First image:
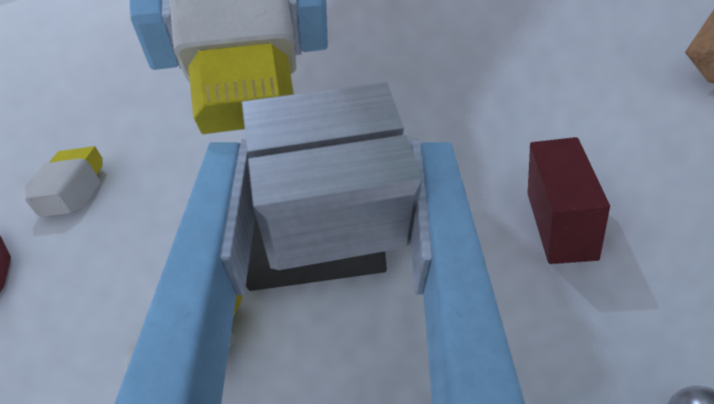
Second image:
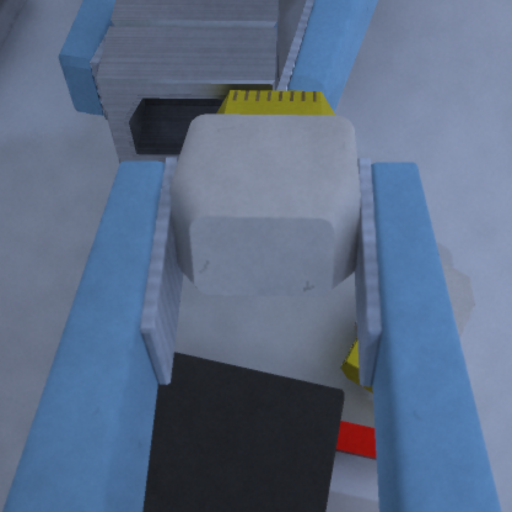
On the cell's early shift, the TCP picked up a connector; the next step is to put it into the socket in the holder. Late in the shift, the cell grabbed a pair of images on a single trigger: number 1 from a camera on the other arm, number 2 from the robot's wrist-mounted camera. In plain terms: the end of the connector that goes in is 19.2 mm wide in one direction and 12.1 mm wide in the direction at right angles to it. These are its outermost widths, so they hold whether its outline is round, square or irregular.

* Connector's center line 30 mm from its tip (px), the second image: (264, 238)
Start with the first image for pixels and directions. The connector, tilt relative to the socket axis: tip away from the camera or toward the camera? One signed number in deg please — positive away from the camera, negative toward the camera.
20
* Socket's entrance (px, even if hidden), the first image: (318, 127)
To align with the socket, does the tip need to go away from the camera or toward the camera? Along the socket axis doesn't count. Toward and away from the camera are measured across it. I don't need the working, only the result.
Away
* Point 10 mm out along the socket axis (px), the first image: (310, 93)
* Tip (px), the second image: (276, 127)
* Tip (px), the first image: (246, 115)
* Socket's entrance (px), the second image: (192, 127)
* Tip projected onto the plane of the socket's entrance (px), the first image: (247, 126)
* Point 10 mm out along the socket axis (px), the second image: (185, 176)
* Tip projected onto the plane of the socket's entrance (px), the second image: (276, 114)
